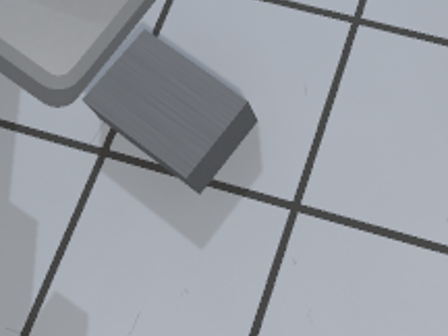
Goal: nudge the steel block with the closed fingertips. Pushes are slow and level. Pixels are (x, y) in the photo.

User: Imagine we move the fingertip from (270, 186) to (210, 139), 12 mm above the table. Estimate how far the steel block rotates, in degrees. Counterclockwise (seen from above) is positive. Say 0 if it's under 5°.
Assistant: 0
